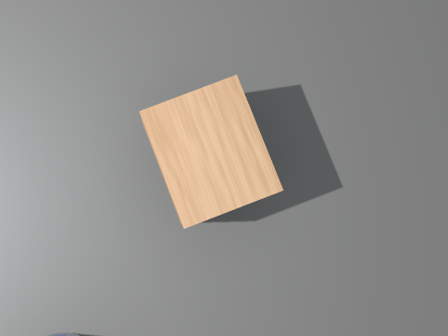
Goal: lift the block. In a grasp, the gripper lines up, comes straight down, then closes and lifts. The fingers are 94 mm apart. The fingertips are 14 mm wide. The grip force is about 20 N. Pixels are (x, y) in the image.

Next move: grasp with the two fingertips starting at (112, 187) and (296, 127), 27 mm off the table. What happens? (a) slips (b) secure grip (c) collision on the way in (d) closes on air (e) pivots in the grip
b
